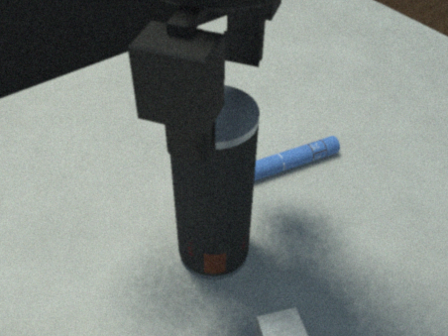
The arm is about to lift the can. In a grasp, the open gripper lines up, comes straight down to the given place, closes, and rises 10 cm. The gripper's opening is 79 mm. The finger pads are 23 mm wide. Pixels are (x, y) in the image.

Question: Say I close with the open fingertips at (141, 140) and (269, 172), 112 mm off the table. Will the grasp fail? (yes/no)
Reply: no
